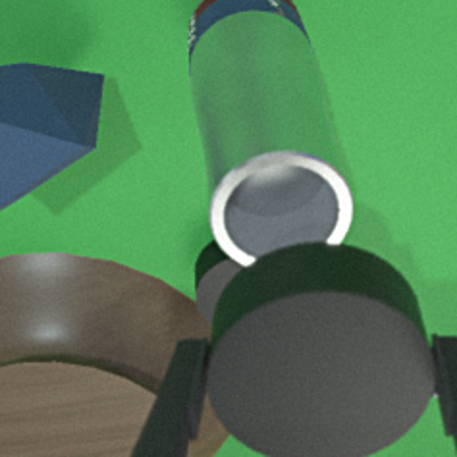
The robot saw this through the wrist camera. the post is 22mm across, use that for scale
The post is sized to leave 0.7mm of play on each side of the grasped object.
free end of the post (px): (282, 215)
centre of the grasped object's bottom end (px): (317, 330)
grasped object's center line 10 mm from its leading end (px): (321, 378)
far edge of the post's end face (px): (293, 269)
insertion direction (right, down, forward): [-0.15, -0.46, 0.87]
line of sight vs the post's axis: 35 degrees
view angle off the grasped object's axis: 36 degrees
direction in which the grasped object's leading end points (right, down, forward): [-0.05, -0.38, 0.93]
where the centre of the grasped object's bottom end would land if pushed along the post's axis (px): (294, 228)

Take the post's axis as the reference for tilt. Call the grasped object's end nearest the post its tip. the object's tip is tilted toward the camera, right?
no

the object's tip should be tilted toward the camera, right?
yes

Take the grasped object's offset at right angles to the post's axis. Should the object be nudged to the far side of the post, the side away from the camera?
No

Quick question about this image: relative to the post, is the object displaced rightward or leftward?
It's displaced rightward.
